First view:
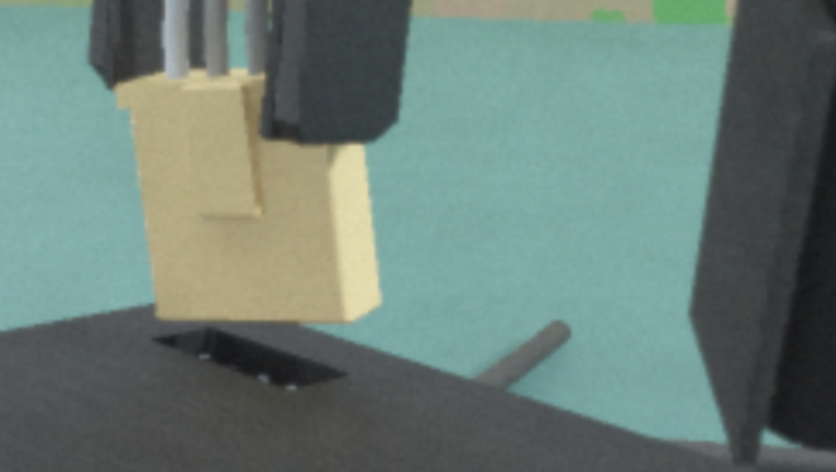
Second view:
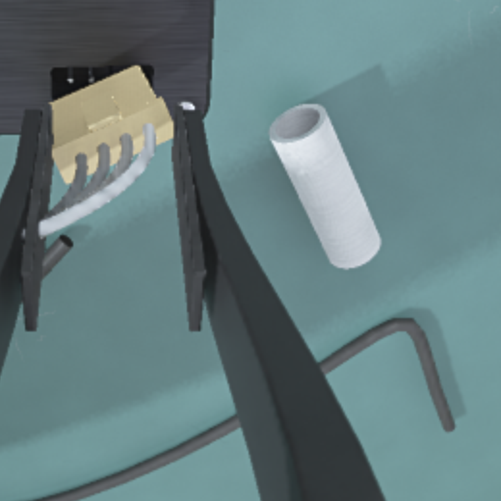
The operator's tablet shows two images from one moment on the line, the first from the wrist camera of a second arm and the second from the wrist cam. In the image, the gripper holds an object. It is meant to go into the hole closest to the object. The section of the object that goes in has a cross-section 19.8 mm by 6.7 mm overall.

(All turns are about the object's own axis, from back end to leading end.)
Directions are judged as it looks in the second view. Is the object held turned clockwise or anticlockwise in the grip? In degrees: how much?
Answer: 23 degrees anticlockwise
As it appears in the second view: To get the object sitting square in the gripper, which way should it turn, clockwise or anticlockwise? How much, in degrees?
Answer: 23 degrees clockwise
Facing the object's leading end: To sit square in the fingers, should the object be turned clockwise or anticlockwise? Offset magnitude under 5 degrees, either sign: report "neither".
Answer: Anticlockwise
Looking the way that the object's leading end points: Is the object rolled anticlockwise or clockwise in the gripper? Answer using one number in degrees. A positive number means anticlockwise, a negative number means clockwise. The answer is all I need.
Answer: 23
